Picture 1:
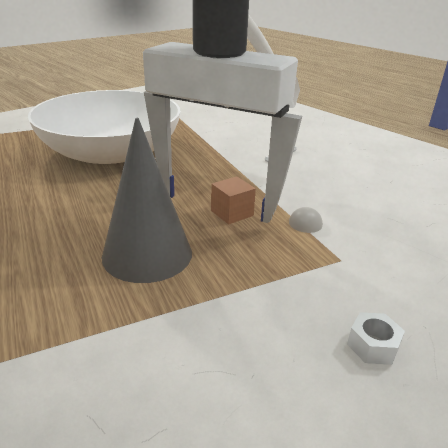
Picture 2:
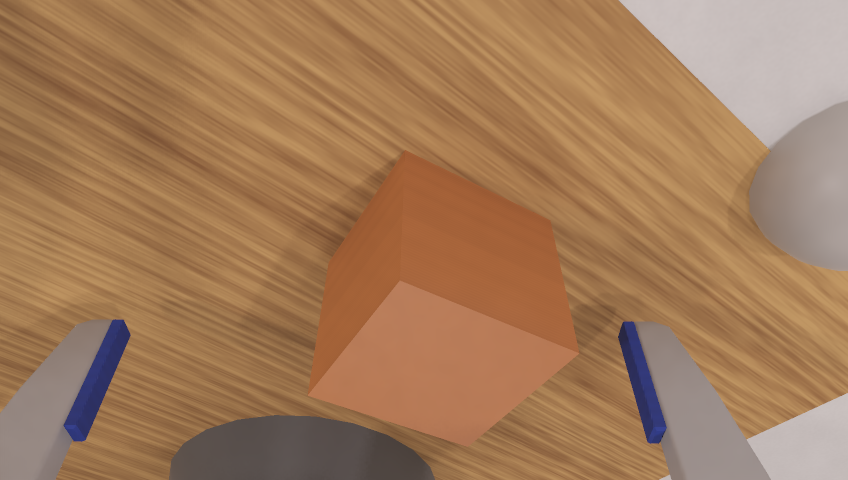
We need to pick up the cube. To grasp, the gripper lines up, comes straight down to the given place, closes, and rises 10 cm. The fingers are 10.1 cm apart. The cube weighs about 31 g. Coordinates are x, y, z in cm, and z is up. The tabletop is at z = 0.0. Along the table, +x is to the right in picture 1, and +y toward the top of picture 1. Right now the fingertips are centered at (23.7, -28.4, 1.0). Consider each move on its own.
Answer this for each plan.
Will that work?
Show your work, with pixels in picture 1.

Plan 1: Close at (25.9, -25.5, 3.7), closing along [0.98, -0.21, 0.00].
Open fingertips: (191, 168) and (285, 179)
Their height above the table: 3.7 cm
Way in: clear.
Between the pads: nothing. They close 0.4 cm short of it.
Answer: No

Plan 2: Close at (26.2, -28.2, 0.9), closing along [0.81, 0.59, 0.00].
Open fingertips: (199, 223) and (276, 196)
Their height above the table: 0.9 cm
Way in: clear.
The fingers overlap it by 2.4 cm from their tips.
Width at the pads: 3.2 cm
Once gripped, the pads press on it head-on.
Weight: about 31 g
Center of mass: (232, 199), 1.0 cm horizontally from the middle of where it's gripped
The pads can hold that.
Answer: Yes
